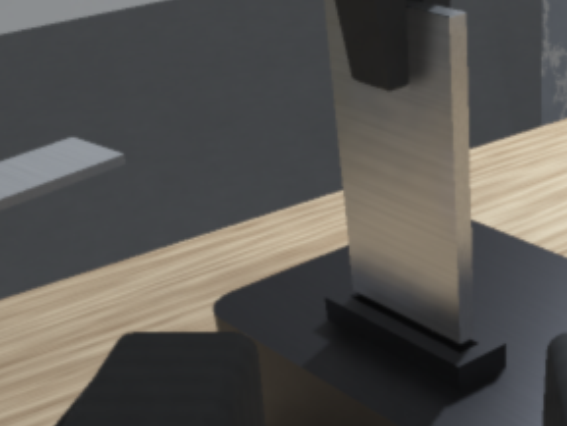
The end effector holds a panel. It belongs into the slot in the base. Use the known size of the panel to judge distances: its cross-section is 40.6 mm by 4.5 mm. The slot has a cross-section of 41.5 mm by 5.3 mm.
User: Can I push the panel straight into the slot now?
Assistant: Yes. It's lined up and straight, so push it straight in.

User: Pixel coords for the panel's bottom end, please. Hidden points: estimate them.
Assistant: x=411, y=313

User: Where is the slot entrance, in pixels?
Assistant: x=411, y=318

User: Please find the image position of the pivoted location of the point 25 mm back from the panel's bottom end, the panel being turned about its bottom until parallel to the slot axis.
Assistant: x=404, y=215

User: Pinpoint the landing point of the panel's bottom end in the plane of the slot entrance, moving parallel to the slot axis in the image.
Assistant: x=411, y=318
